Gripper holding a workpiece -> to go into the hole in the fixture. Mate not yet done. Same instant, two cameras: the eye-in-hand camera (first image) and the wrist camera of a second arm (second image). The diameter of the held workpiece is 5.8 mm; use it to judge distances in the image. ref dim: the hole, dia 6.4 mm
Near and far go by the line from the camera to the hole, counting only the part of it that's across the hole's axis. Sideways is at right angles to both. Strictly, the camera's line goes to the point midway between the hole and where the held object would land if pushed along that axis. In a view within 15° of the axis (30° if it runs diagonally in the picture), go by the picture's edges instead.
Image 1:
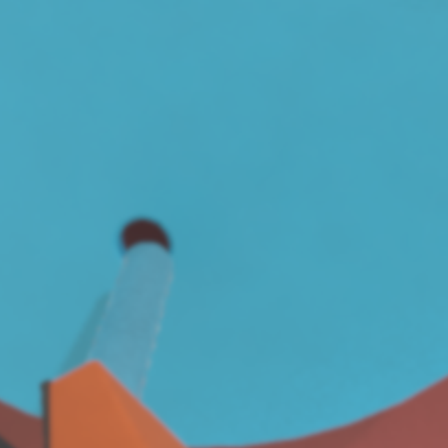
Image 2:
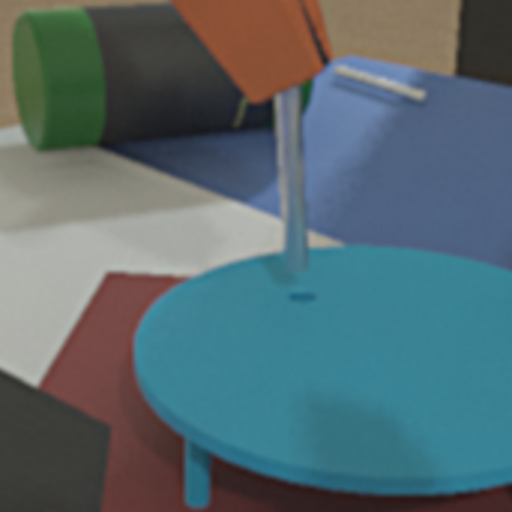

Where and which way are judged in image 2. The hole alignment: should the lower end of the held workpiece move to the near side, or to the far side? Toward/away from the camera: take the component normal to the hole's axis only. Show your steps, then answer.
Image 2: leading end at (296, 267), hole at (302, 295)
Image 1: leading end at (148, 267), hole at (142, 245)
Let g be the gap along the axis, d the offset away from image 2's camera, and s the offset to the right in image 2
s ≈ -1.5 mm
In image 2 it looks 6.5 mm out along the axis: 0.91 g + 0.42 d = 6.5
In image 1 it looks 1.9 mm out along the axis: 0.32 g + 0.9 d - 0.29 s = 1.9
Solving: g = 7.6 mm, d = -1.1 mm
=> Far side
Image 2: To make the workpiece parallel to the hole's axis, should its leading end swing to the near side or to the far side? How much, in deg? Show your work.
If it were straight, the workpiece would be seen about 66° from end-on
It's seen about 68° from end-on
Its tail end leans 68 - 66 = 2° to the far side, so its leading end points to the near side
=> 2° to the far side
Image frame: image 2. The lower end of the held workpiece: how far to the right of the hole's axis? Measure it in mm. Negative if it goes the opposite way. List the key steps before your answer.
Leading end at (296, 267), hole at (302, 295)
Gap along the axis ≈ 7.7 mm
Pushed straight in, it lands at (295, 297)
Its miss has a component of 6.1 px left
Scale that way ≈ 4.18 px/mm
Offset = 6.1 / 4.18 = 1.5 mm
=> -1.5
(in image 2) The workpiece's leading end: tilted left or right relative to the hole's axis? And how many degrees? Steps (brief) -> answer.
Leading end at (296, 267)
30 mm back along its center line: (290, 144)
If it were straight, that would be at (300, 145)
The difference has a component of 10.2 px left
At about 4.39 px/mm, that's 10.2 / 4.39 = 2.3 mm
Its tail end leans asin(2.3 / 30) = 4° that way, so its leading end points right
=> 4° right
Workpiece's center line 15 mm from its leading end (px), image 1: (131, 320)
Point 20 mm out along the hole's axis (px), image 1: (113, 298)
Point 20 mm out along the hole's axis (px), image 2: (304, 217)
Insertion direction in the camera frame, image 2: [-0.04, 0.94, 0.33]
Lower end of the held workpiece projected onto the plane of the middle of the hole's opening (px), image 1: (157, 248)
